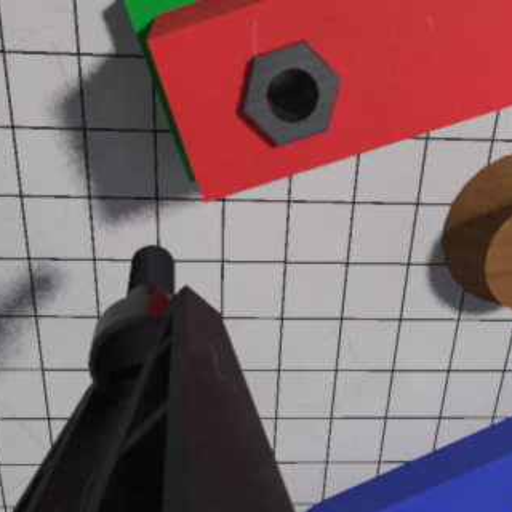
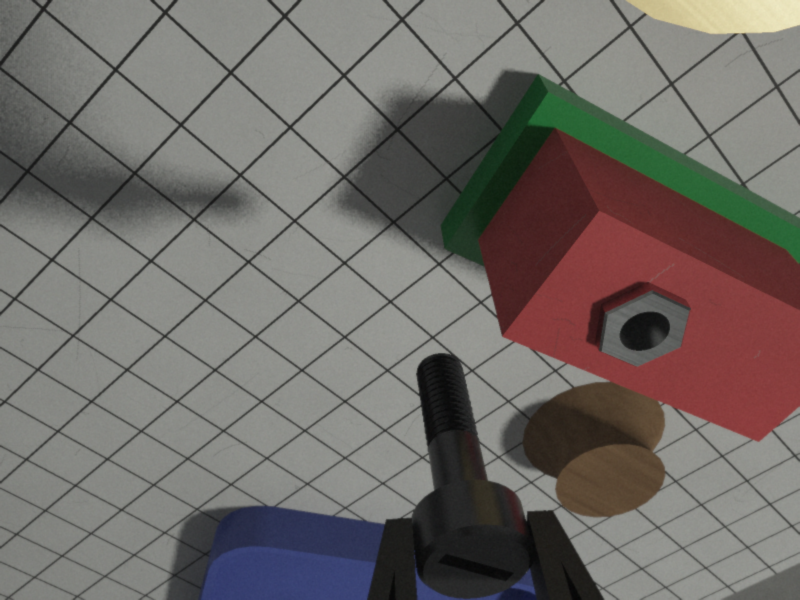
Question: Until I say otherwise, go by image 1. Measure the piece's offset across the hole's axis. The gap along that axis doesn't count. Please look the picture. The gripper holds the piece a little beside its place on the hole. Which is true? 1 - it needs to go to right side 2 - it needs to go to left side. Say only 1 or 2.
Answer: 1

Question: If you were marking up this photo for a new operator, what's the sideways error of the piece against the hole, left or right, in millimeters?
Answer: Left, 26 mm

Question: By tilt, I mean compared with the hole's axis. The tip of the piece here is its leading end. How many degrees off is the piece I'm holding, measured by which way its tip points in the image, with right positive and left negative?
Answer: -1.5°

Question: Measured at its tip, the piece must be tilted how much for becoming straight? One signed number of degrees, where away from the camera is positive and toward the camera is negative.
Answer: -1.6°

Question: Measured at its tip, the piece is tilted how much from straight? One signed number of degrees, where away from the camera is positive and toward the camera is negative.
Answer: +1.6°

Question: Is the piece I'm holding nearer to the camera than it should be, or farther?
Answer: It's farther than it should be.

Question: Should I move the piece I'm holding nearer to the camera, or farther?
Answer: I should move it nearer.

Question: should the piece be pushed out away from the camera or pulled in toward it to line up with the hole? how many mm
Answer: pulled in toward the camera, 26 mm
